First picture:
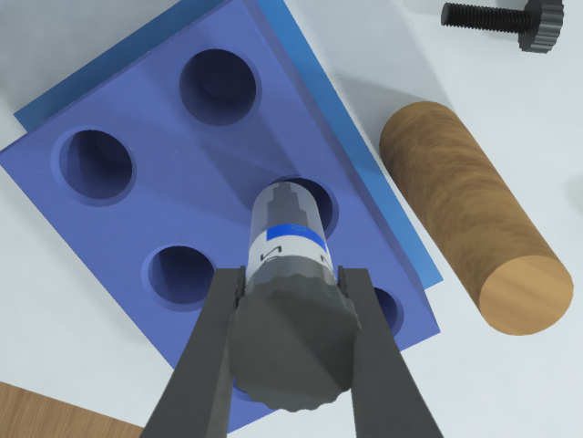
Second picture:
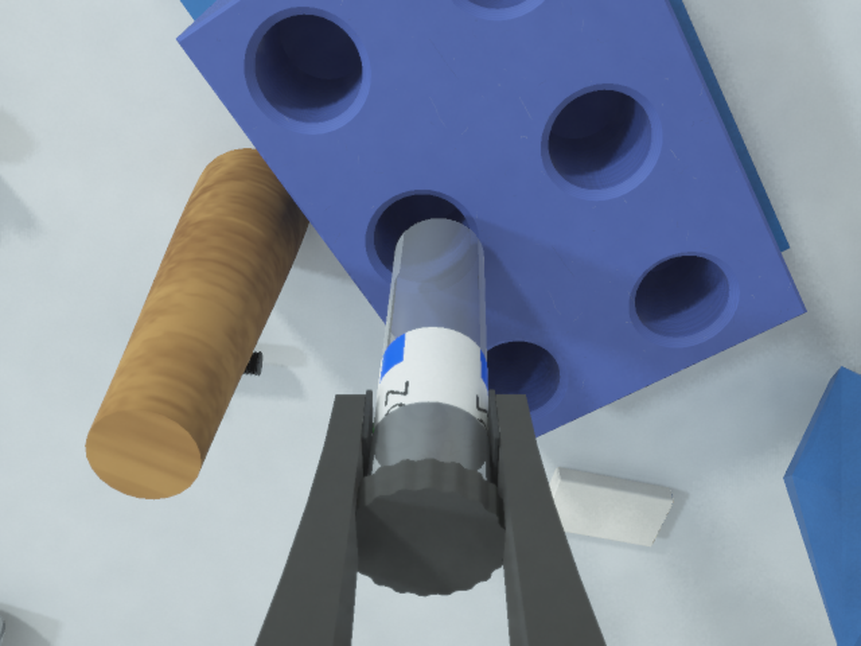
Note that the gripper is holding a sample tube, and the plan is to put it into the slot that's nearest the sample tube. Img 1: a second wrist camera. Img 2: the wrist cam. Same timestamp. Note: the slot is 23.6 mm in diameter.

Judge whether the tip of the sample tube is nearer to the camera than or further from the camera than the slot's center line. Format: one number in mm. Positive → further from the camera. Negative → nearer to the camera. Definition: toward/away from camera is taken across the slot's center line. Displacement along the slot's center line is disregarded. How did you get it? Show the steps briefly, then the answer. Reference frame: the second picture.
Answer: The second picture: tip at (439, 255), slot at (422, 243)
The first picture: tip at (285, 212), slot at (297, 213)
Let g be the gap along the axis, d the offset away from the second picture's camera, and s the offset to the right in the second picture
s ≈ 4.1 mm
In the second picture it looks 2.8 mm out along the axis: 0.43 g + 0.9 d - 0.02 s = 2.8
In the first picture it looks -0.3 mm out along the axis: 0.4 g - 0.92 d - 0.02 s = -0.3
Solving: g = 3.2 mm, d = 1.6 mm
Answer: +1.6
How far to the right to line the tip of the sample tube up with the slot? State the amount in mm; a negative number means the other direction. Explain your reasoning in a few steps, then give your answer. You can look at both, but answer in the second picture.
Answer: Tip at (439, 255), slot at (422, 243)
Gap along the axis ≈ 3.2 mm
Pushed straight in, it lands at (439, 249)
Its miss has a component of 17.1 px to the right
Scale that way ≈ 4.16 px/mm
Offset = 17.1 / 4.16 = 4.1 mm
Answer: -4.1
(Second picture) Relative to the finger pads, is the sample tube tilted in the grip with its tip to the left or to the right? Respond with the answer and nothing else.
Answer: Right
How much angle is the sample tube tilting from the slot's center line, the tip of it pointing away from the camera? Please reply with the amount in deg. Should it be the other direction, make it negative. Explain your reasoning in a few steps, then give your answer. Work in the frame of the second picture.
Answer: If it were straight, the sample tube would be seen about 26° from end-on
It's seen about 32° from end-on
Its back end leans 32 - 26 = 6° further from the camera, so its tip points nearer to the camera
Answer: -6
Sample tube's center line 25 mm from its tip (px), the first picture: (287, 239)
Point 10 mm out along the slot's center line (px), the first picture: (297, 226)
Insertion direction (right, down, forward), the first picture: [0.00, -0.41, 0.91]
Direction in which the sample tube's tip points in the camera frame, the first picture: [-0.03, -0.32, 0.95]
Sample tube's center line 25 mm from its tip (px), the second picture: (436, 316)
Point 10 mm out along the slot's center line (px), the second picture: (421, 261)
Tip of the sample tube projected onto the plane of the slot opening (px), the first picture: (285, 208)
